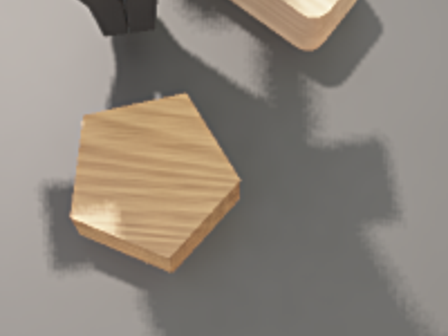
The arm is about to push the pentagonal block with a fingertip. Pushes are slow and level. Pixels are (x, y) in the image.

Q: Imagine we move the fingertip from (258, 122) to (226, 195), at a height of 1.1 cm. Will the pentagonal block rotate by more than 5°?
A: Yes
